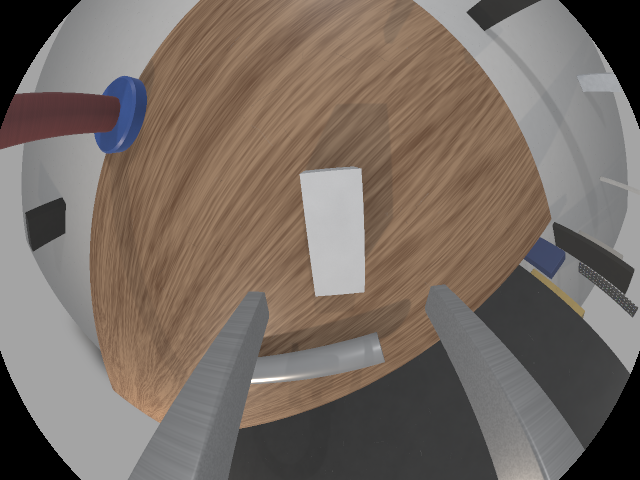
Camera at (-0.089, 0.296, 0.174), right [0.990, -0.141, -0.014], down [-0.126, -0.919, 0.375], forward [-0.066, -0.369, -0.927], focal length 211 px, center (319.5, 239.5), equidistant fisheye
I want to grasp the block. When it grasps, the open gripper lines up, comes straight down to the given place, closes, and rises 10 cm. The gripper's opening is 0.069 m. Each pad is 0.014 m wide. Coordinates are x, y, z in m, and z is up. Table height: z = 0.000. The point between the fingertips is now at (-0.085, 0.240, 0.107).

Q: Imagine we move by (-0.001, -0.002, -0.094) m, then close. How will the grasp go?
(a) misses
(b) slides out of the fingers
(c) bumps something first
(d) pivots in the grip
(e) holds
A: e

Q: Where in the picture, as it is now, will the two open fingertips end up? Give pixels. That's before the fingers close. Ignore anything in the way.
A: (294, 231) and (377, 229)

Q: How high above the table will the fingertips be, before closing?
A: 0.013 m

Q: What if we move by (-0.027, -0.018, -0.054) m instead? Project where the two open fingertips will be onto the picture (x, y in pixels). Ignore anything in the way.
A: (255, 277) and (355, 276)

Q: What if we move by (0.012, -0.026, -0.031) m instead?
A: (309, 303) and (419, 297)

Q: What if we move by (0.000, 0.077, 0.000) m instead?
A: (220, 105) and (429, 101)

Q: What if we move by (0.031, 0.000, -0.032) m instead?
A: (337, 260) and (450, 255)
